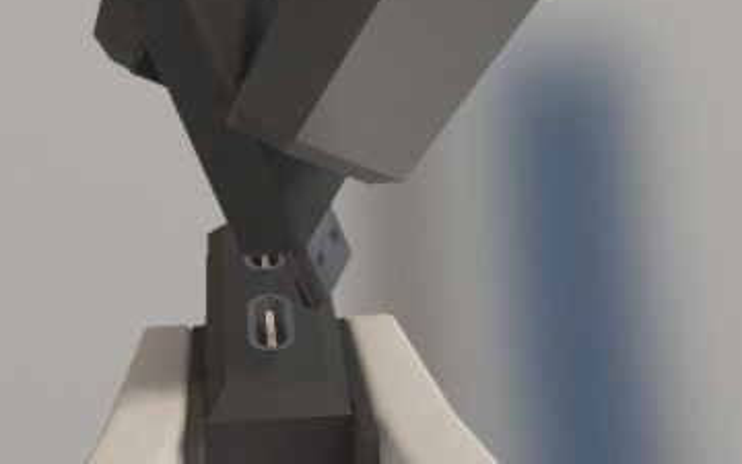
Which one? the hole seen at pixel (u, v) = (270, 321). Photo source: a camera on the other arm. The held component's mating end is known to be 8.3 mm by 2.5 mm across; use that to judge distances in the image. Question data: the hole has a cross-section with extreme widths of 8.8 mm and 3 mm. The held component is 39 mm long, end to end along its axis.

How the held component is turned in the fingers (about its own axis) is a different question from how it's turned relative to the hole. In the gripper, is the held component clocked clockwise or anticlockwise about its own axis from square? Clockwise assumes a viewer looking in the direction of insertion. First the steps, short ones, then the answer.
Across its tip, its midline runs from (317,281) to (341,279)
Square in the fingers, that would run from (320,277) to (338,283)
So it's rolled about 27° anticlockwise
Answer: Anticlockwise

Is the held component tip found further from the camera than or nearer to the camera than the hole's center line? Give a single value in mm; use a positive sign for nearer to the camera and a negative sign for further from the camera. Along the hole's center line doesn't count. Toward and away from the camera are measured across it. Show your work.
Tip at (329,280), hole at (270,321)
Gap along the axis ≈ 8.2 mm
Pushed straight in, it lands at (331,366)
Its miss has a component of 45.8 px nearer to the camera
Scale that way ≈ 5.95 px/mm
Offset = 45.8 / 5.95 = 7.7 mm
Answer: 7.7

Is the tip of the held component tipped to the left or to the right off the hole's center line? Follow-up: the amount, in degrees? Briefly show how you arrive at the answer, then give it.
Tip at (329,280)
20 mm back along its center line: (243,83)
If it were straight, that would be at (323,64)
The difference has a component of 81.3 px to the left
At about 11.5 px/mm, that's 81.3 / 11.5 = 7.1 mm
Its tail end leans asin(7.1 / 20) = 21° that way, so its tip points to the right
Answer: 21° right

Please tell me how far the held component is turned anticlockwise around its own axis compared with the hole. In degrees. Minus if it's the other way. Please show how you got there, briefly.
Across its tip, its midline runs from (317,281) to (341,279)
Matched to the hole, that would run from (316,285) to (342,275)
So it's rolled about 28° clockwise
Answer: -28
